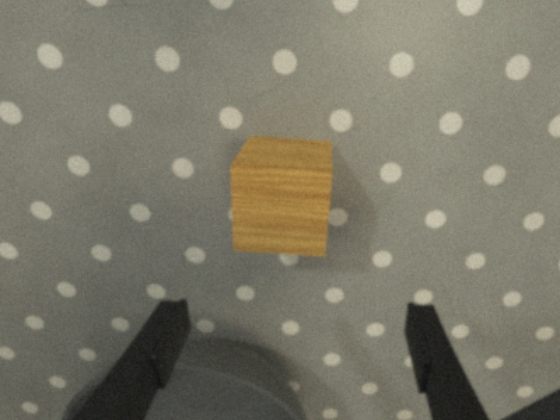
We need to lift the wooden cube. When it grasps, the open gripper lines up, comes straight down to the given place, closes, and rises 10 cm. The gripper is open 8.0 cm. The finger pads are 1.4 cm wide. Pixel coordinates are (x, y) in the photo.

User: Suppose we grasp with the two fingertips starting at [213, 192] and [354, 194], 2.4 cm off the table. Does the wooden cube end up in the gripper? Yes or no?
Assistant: Yes
